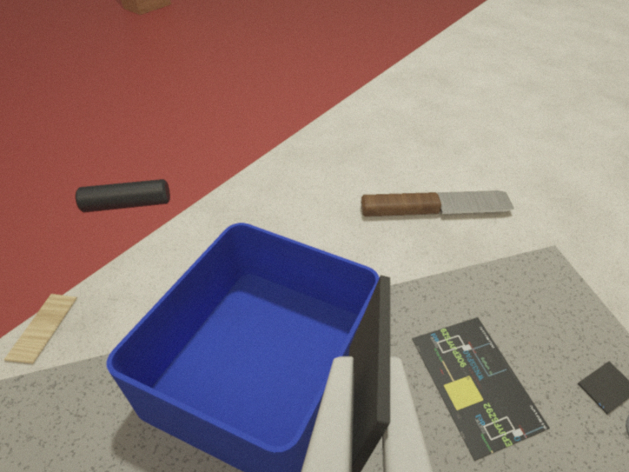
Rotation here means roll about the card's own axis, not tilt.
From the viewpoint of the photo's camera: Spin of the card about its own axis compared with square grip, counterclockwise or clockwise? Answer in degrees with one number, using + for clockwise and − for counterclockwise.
17

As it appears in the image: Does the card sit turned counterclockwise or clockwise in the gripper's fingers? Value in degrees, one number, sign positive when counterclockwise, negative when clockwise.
-17

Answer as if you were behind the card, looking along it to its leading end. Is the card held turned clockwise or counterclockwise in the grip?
clockwise

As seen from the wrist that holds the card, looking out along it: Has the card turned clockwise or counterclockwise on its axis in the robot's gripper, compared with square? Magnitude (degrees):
clockwise, 17°
